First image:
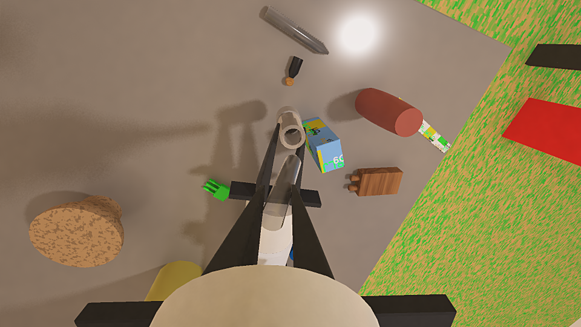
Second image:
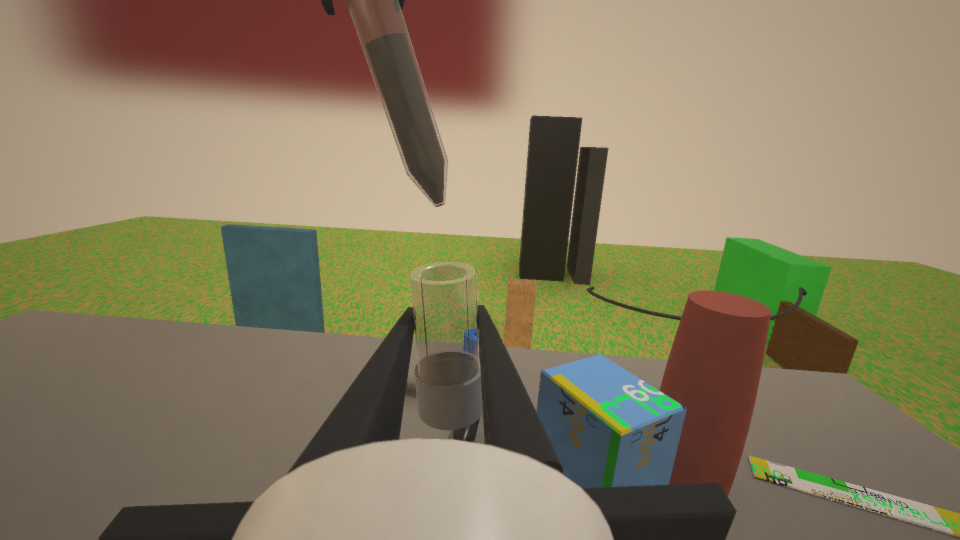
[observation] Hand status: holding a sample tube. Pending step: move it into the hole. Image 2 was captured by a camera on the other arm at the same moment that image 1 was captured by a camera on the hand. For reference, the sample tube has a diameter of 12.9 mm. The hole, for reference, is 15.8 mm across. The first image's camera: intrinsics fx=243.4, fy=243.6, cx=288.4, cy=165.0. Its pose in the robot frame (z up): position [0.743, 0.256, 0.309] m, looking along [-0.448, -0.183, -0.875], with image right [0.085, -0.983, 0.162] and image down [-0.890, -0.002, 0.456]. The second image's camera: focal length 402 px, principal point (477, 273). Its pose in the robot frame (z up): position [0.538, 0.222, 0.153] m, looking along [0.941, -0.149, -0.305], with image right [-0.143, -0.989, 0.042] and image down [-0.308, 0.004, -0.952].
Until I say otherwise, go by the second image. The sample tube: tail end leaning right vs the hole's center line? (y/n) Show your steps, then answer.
Tip at (440, 205)
50 mm back along its center line: (379, 23)
If it were straight, that would be at (429, 15)
The difference has a component of 49.9 px left
At about 3.85 px/mm, that's 49.9 / 3.85 = 13.0 mm
Its tail end leans asin(13.0 / 50) = 15° that way, so its tip points right
=> no

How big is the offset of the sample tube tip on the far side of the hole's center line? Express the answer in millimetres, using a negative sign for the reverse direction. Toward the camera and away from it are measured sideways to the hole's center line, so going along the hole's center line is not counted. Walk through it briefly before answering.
The second image: tip at (440, 205), hole at (443, 272)
The first image: tip at (294, 156), hole at (292, 137)
Let g be the gap along the axis, d the offset away from the second image's camera, and s the offset to the right in the second image
s ≈ 0.1 mm
In the second image it looks 20.5 mm out along the axis: 0.94 g + 0.34 d = 20.5
In the first image it looks 15.2 mm out along the axis: 0.39 g - 0.85 d + 0.35 s = 15.2
Solving: g = 24.2 mm, d = -6.7 mm
=> -6.7
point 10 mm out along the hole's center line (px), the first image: (294, 141)
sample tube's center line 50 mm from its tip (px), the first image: (283, 188)
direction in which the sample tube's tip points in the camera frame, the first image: [0.17, -0.43, 0.88]
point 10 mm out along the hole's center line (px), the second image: (441, 243)
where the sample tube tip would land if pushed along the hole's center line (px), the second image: (444, 279)
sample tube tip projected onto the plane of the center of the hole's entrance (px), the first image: (292, 144)

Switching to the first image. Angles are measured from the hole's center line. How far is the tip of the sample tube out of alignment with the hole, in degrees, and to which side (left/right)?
14 degrees, right

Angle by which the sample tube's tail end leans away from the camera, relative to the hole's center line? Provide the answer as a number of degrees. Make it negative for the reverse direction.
-6

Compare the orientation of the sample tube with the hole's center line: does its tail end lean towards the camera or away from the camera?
towards
